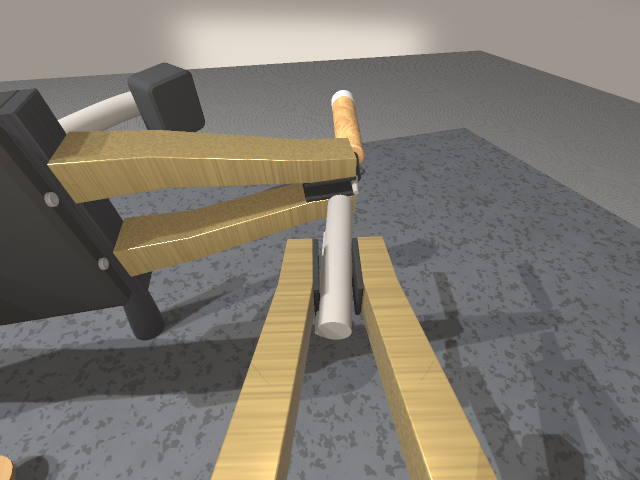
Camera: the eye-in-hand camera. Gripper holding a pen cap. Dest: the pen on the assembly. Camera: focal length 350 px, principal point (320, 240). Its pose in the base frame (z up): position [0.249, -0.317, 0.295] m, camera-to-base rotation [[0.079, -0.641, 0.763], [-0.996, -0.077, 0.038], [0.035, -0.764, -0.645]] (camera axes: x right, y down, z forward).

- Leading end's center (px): (340, 204)
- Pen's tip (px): (356, 192)
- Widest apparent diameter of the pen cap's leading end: 25 px
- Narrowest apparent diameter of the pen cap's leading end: 19 px
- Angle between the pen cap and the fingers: 5.3°
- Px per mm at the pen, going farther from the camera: 2.0
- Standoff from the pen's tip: 0.001 m
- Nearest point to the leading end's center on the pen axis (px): (356, 194)
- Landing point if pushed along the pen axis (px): (340, 202)
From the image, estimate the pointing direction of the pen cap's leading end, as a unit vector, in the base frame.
[0.99, 0.01, 0.11]
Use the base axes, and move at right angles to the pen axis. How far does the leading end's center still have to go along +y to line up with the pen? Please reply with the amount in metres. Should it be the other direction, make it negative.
-0.006
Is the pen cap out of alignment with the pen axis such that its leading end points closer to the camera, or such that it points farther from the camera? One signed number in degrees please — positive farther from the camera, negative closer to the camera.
+0.8
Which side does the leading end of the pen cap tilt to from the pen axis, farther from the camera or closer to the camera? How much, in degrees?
Farther, 0.8°
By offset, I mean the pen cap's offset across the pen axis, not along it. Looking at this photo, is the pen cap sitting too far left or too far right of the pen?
It's sitting too far left.
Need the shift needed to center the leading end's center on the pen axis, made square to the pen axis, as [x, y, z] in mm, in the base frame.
[0.1, -5.8, 5.0]
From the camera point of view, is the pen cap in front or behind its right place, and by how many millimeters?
Behind, 4 mm
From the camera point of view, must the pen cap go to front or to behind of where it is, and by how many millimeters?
To front, 4 mm
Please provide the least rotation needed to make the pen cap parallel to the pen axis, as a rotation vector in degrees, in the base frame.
[-1, 0, 5]
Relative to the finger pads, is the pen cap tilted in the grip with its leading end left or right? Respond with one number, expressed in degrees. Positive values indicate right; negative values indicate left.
+5.3
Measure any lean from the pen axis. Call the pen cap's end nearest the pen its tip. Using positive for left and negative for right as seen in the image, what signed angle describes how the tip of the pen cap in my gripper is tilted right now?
-5.3°
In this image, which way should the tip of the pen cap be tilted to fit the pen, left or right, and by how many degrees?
Left, 5.3 degrees
